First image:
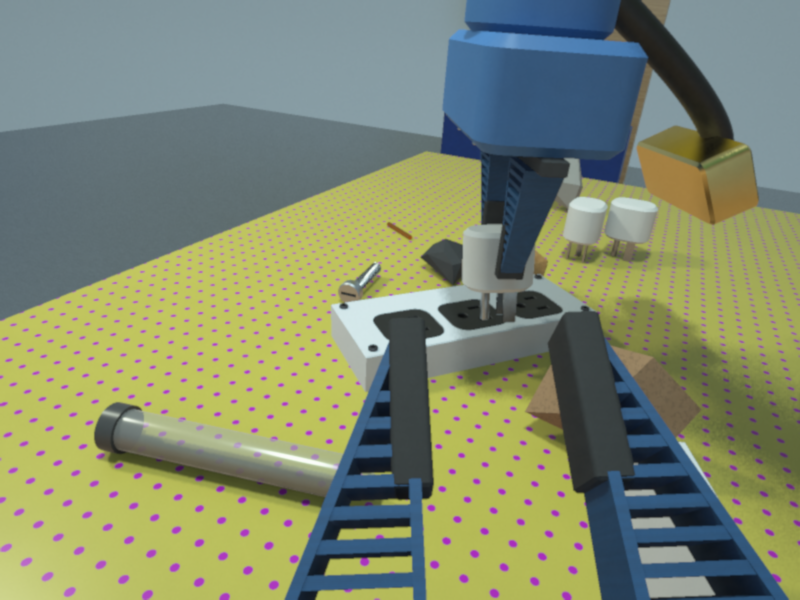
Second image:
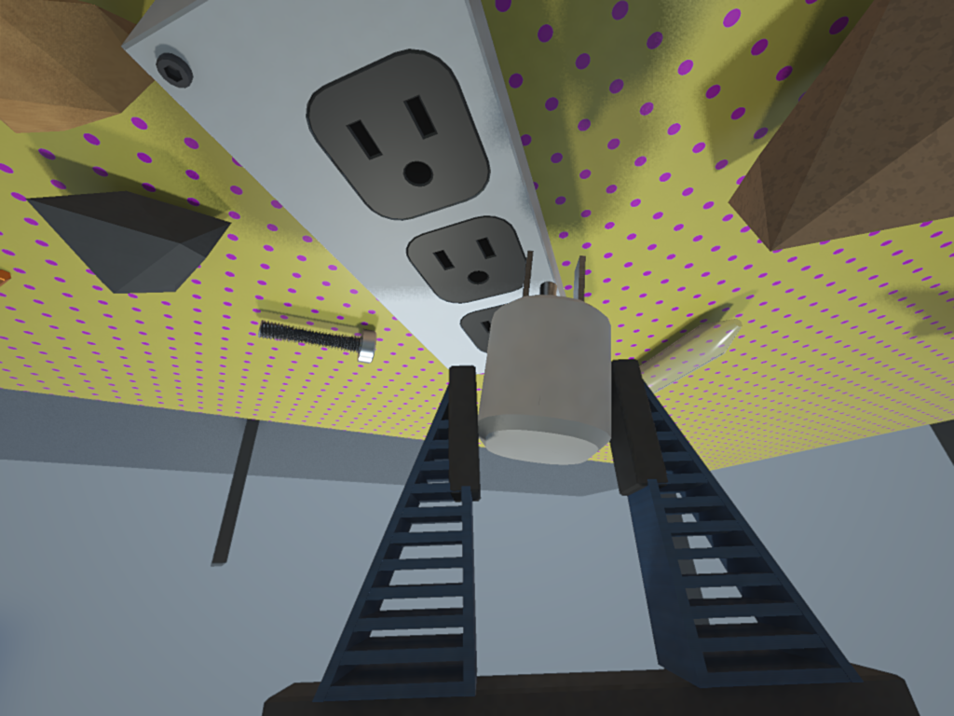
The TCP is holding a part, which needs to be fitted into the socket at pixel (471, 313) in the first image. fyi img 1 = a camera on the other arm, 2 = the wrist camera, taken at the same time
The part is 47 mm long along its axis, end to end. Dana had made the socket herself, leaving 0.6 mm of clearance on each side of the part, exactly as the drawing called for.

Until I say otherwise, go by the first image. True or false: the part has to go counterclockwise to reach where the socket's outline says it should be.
True.

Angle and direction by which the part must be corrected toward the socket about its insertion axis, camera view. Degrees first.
19° counterclockwise

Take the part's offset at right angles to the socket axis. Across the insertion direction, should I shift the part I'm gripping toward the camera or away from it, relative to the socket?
I should shift it away from the camera.

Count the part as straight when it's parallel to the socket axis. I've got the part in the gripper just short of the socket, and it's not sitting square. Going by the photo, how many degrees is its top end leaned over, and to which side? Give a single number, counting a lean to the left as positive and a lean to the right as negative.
6°

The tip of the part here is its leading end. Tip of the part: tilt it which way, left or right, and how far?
6° to the left

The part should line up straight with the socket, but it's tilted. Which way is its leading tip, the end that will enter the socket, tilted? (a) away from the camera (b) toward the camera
b
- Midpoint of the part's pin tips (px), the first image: (495, 318)
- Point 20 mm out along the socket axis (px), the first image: (476, 281)
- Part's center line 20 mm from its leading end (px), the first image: (497, 281)
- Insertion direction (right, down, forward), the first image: [-0.06, 0.88, 0.46]
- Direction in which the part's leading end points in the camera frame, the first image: [0.01, 0.95, 0.31]
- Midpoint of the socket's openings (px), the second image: (471, 265)
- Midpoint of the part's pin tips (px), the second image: (551, 272)
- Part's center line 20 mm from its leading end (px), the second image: (546, 339)
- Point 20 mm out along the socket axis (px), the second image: (473, 324)
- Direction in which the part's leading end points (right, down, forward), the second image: [0.14, -0.90, 0.42]
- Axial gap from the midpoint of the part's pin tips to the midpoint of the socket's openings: 9 mm
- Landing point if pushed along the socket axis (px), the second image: (547, 245)
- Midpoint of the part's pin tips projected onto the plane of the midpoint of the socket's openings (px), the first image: (493, 333)
